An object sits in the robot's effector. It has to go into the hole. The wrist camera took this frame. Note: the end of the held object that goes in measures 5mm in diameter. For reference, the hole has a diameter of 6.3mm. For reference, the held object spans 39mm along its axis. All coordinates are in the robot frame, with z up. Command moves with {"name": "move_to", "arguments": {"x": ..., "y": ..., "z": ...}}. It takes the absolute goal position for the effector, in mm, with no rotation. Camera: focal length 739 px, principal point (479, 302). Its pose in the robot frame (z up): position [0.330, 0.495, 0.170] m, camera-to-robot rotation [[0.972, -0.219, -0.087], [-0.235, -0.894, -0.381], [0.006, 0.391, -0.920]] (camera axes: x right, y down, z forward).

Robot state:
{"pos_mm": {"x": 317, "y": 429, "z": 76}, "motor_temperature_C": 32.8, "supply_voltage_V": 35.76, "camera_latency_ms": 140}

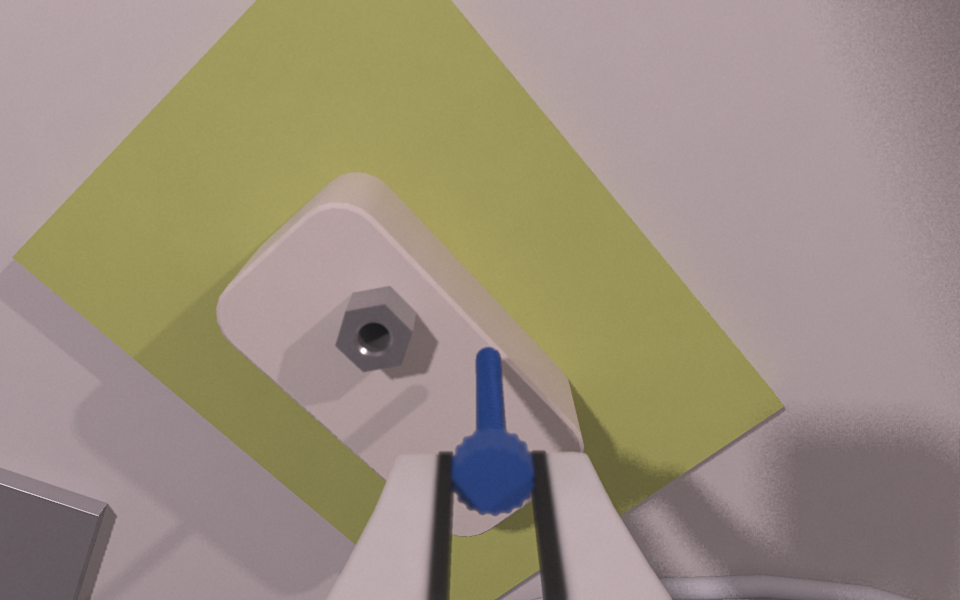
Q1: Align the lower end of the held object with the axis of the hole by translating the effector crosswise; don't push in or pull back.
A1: {"name": "move_to", "arguments": {"x": 297, "y": 438, "z": 76}}
